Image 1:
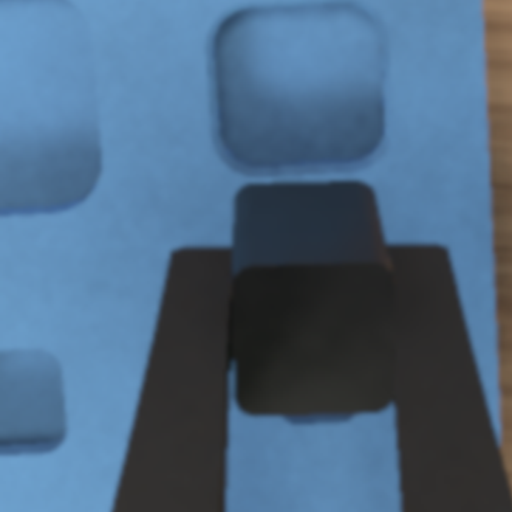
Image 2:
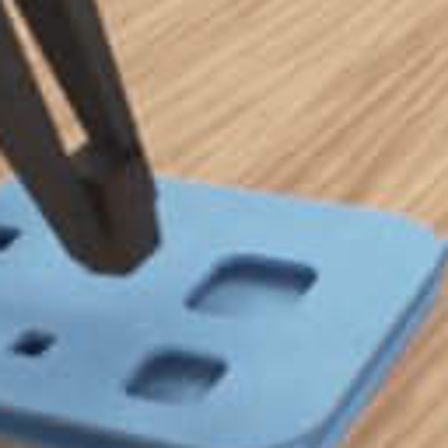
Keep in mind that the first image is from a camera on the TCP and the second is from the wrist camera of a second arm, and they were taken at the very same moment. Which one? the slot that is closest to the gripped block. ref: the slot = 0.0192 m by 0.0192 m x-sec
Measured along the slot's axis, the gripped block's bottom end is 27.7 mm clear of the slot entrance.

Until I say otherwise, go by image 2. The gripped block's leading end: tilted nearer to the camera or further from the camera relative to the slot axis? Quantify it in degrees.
1° further
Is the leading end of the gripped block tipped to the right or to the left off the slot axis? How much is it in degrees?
1° right
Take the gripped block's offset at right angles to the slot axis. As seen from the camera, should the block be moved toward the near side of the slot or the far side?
near
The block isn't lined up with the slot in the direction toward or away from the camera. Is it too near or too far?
Too far
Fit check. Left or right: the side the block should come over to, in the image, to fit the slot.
Right
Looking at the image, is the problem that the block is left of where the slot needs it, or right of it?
It's left of it.
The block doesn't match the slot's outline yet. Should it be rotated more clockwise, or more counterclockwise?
It should be rotated more counterclockwise.
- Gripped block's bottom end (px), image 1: (305, 248)
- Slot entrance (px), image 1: (299, 88)
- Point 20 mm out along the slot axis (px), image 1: (300, 145)
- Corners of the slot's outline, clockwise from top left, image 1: (210, 11), (379, 2), (387, 163), (221, 172)
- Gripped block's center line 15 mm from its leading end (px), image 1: (311, 314)
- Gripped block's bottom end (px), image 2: (119, 252)
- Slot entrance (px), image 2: (175, 374)
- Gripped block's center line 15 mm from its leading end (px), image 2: (104, 184)
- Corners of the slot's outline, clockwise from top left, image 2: (158, 342), (235, 357), (193, 408), (114, 390)
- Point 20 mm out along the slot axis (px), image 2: (160, 292)
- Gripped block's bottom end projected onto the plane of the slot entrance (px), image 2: (142, 367)
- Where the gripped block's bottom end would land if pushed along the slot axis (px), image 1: (304, 154)
